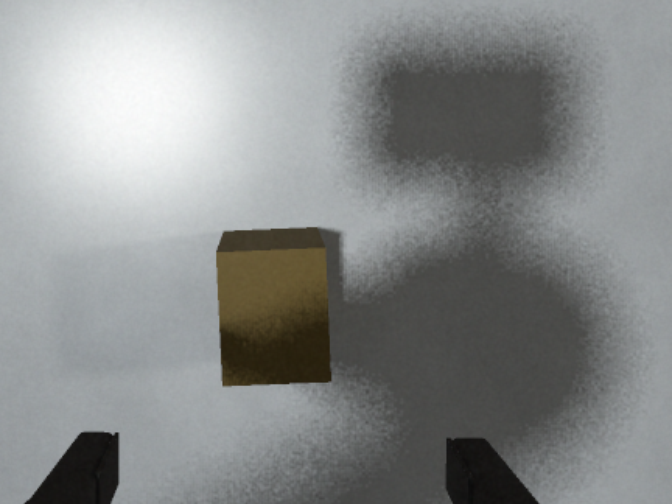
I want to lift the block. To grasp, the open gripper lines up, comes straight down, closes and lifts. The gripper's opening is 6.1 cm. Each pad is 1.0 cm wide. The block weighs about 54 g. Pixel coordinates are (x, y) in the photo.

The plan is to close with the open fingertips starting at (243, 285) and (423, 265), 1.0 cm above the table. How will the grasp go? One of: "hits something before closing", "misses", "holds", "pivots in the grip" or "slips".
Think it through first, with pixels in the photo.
Way in: a finger hits the block at (241, 324).
Answer: hits something before closing
